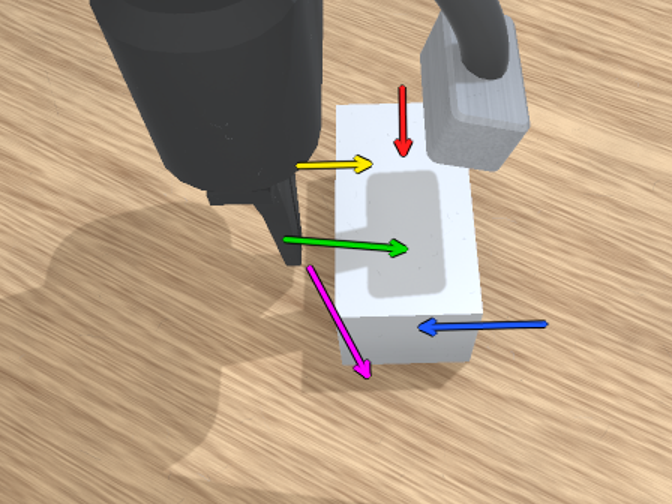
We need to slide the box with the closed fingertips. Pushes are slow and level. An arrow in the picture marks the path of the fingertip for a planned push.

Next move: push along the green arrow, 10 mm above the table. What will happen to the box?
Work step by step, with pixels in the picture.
The push goes from (285, 239) to (404, 249).
In the picture, it goes mostly right.
The center of mass is at (402, 232). Projected to the push's height, it's at (401, 249).
The push's line passes through the center of mass.
Pushing right, through the center of mass, slides it with almost no turn.
Answer: It slides along with almost no turn.
